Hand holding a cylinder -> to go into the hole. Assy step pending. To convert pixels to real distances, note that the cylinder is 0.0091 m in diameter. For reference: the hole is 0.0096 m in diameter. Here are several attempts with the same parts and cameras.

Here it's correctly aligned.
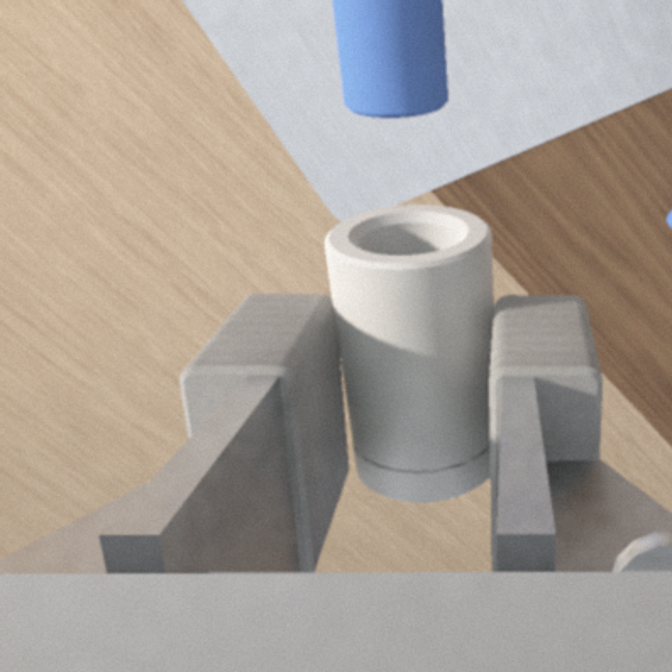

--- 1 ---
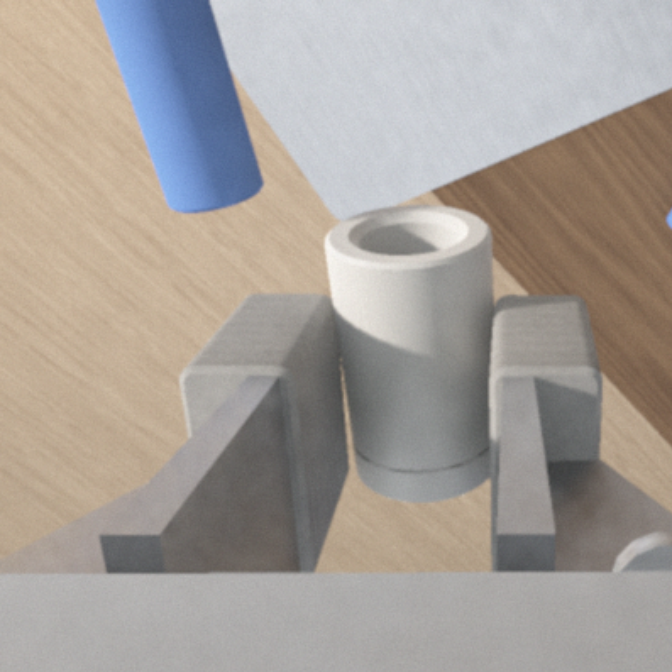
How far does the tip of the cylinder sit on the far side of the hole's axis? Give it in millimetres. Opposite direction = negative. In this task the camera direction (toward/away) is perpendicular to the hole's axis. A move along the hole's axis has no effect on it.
7.5
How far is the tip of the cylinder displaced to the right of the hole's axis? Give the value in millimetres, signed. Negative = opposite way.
-17.2

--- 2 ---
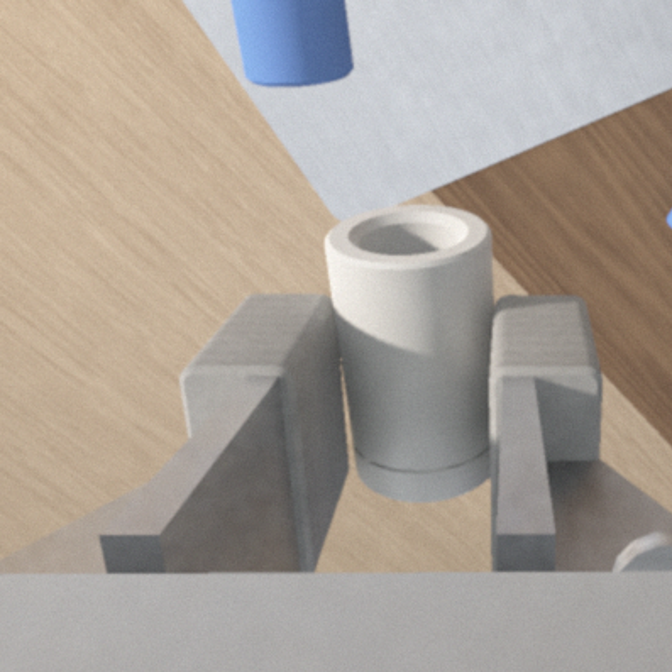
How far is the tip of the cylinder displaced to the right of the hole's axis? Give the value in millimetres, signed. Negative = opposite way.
-8.0

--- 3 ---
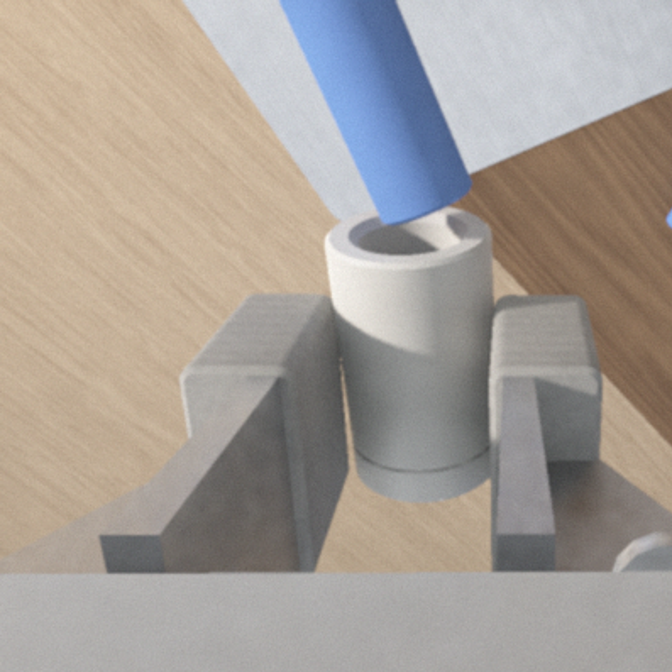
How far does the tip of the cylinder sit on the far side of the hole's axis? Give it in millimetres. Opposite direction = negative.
-0.8
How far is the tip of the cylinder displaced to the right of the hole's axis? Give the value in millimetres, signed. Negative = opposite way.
2.1

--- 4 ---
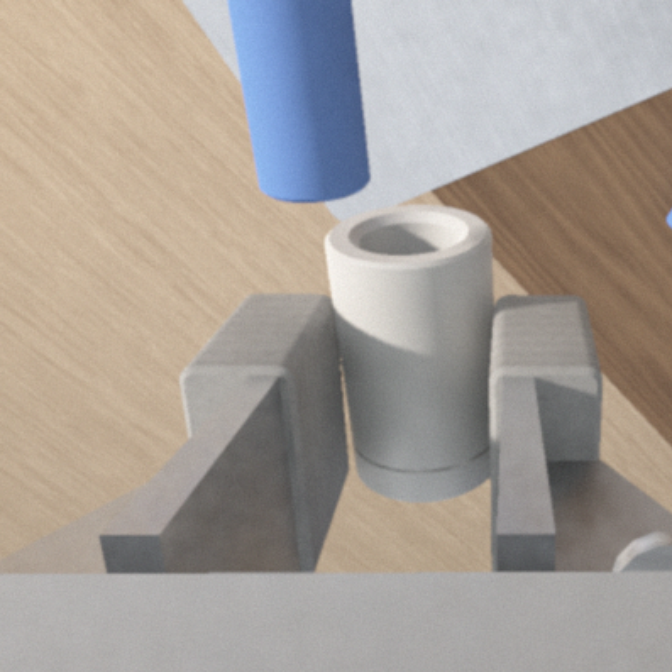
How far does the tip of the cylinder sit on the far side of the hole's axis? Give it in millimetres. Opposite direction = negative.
-6.6
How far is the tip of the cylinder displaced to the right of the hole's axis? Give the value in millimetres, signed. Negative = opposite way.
-7.6

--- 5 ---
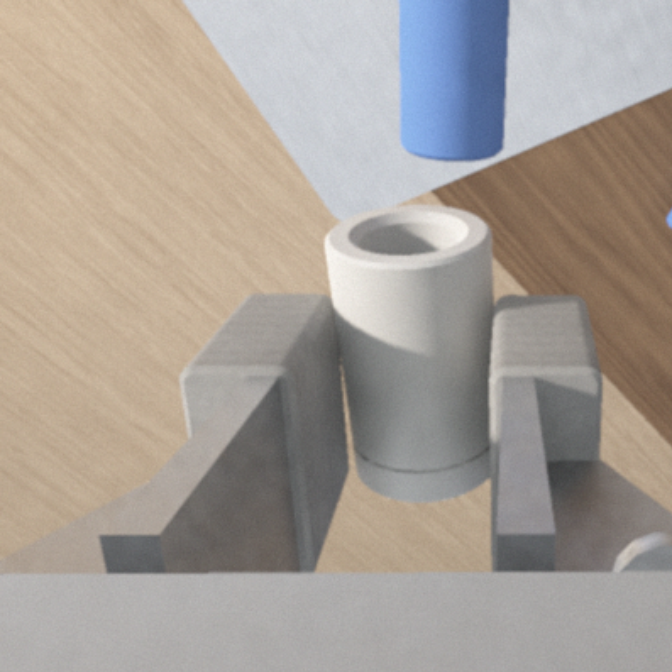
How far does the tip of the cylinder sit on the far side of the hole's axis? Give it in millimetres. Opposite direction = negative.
-1.7
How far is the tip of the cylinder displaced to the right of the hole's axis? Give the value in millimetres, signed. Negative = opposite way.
4.6

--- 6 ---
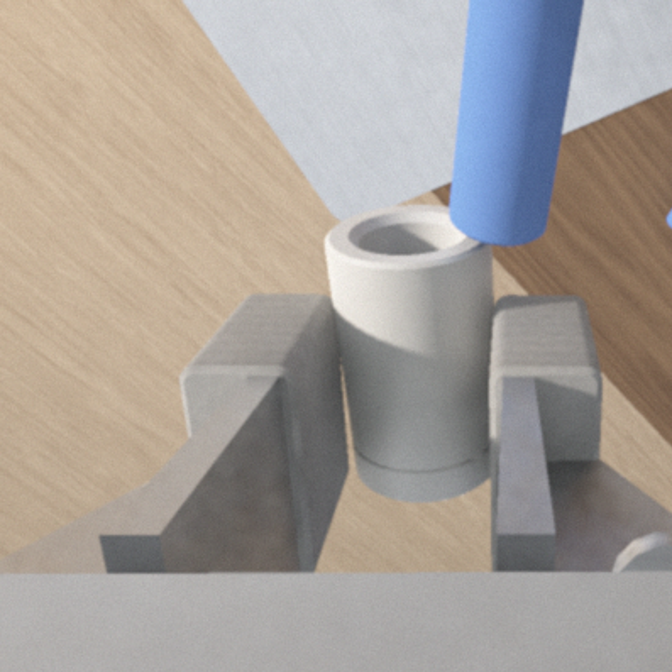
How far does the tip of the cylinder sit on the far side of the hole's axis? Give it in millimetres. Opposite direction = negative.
-1.9
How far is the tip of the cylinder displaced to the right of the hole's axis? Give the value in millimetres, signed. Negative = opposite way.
8.4
